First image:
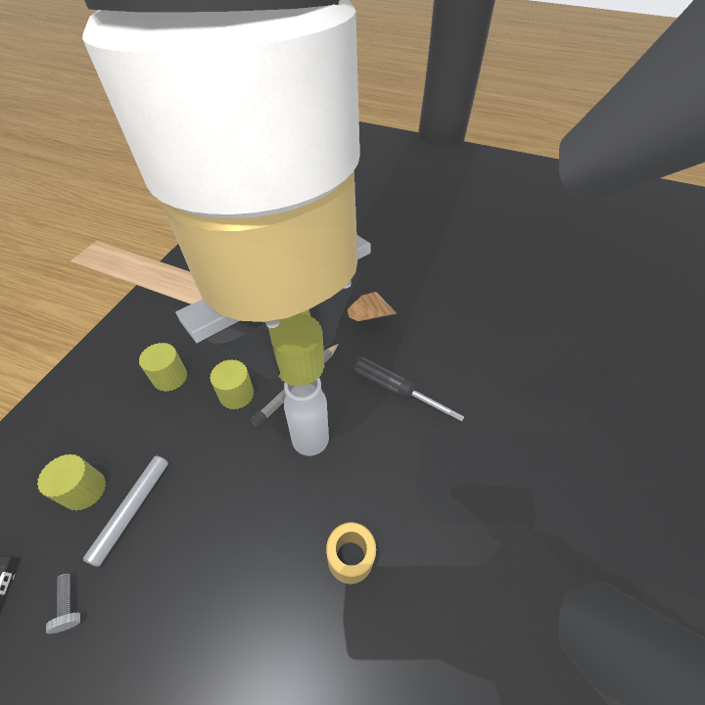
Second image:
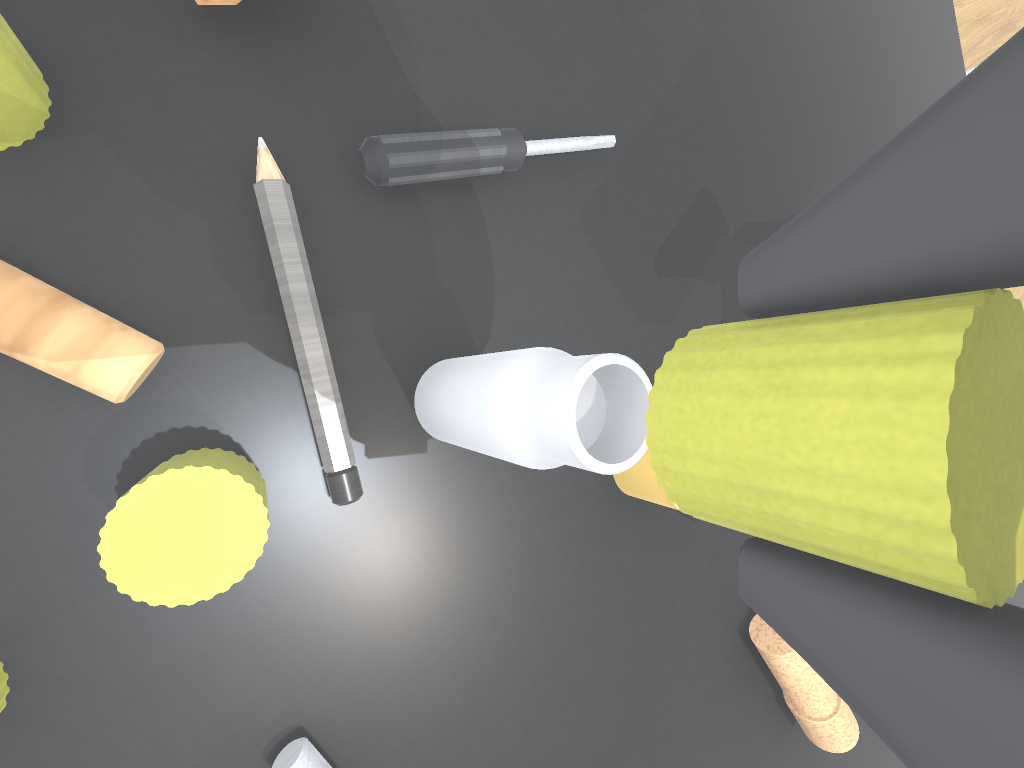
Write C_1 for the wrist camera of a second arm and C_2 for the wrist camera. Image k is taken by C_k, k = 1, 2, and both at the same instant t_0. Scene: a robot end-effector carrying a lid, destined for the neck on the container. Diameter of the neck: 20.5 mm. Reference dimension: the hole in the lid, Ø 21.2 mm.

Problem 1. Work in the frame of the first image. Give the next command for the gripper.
It's lined up and straight, so push it straight on.
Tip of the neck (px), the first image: (302, 384)
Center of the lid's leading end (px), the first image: (300, 365)
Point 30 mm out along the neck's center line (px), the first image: (297, 351)
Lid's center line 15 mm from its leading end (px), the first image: (297, 347)
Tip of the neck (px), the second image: (615, 413)
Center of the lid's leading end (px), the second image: (714, 421)
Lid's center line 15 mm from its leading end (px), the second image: (844, 432)
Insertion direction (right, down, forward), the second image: [-0.50, 0.00, 0.87]
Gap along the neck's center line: 18.4 mm
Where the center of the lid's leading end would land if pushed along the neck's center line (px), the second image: (616, 413)
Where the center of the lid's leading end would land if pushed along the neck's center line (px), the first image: (302, 384)
